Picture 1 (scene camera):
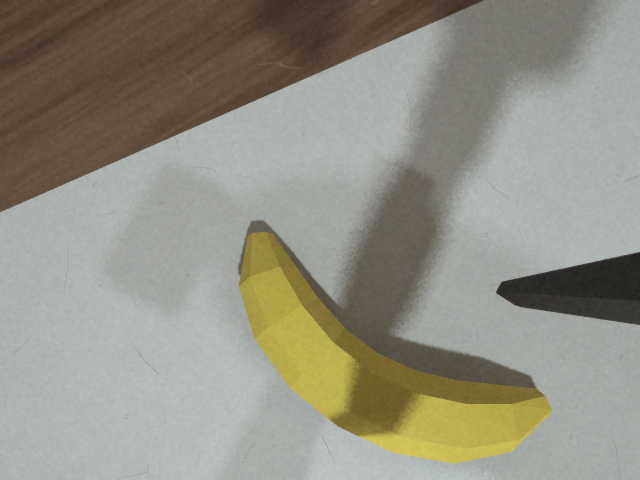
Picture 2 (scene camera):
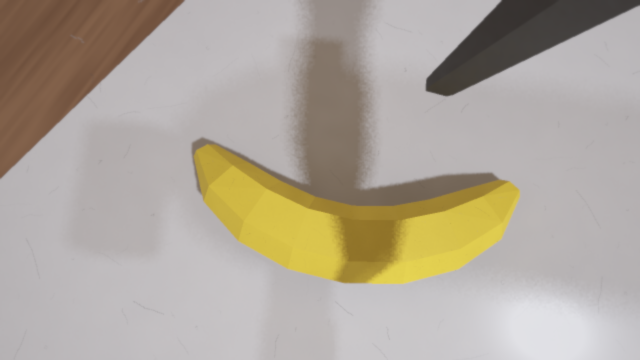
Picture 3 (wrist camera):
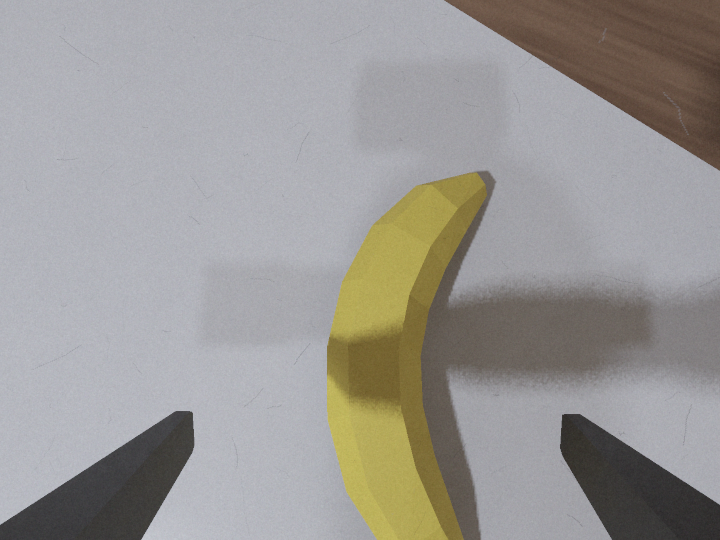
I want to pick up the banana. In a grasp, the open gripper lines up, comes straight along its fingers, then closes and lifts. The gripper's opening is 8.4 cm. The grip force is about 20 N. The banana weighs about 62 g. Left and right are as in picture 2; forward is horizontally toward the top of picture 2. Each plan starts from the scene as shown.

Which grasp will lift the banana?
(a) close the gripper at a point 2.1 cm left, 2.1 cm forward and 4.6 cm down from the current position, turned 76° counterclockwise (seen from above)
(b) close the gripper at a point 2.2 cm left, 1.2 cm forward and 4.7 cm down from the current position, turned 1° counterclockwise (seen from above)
(b)
